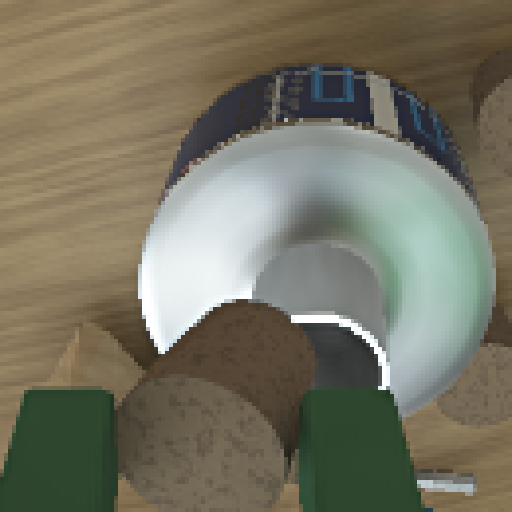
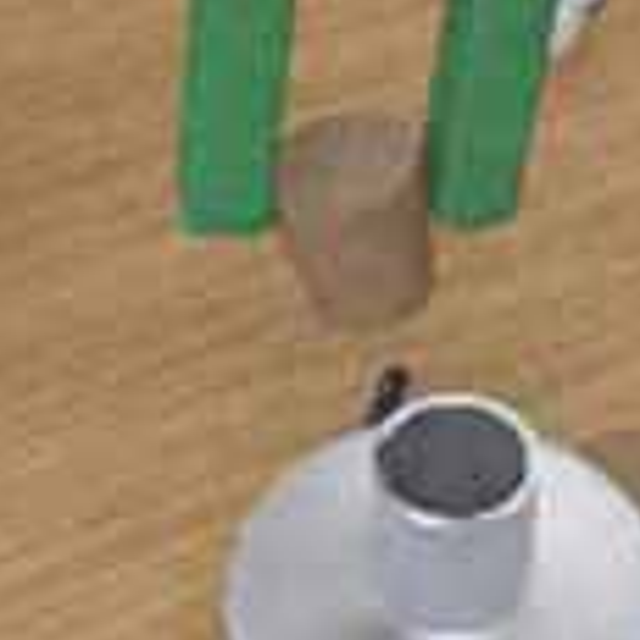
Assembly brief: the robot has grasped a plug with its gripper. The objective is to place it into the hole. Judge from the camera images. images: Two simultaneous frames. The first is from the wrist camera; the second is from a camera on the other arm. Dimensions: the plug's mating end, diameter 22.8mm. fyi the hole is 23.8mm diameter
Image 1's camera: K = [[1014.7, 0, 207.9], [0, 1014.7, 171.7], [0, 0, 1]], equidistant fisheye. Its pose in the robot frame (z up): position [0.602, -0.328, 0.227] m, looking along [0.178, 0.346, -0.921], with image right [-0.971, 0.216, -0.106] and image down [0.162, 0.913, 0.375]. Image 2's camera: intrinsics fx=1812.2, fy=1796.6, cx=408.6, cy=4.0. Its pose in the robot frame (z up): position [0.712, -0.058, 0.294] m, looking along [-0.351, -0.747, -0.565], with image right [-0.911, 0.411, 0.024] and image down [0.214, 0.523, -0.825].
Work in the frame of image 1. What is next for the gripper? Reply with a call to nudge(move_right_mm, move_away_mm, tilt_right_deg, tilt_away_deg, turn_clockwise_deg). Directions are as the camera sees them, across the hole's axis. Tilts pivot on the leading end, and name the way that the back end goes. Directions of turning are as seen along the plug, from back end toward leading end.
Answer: nudge(10.5, 17.2, 12, 1, 0)
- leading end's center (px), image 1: (252, 358)
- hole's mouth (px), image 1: (315, 377)
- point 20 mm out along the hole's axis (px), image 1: (313, 445)
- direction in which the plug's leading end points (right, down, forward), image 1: [0.32, -0.33, 0.89]
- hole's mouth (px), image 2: (456, 457)
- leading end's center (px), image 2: (373, 288)
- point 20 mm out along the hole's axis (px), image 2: (461, 367)
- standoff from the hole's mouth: 21.9 mm
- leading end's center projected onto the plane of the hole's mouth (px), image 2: (371, 385)
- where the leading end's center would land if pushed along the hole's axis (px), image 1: (261, 289)
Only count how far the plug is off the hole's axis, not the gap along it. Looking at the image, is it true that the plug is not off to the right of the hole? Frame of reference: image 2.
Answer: Yes
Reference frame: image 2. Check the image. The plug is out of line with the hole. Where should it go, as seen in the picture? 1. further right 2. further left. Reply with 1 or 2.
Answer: 1
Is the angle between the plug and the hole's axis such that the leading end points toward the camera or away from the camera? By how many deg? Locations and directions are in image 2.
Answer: away, 1°
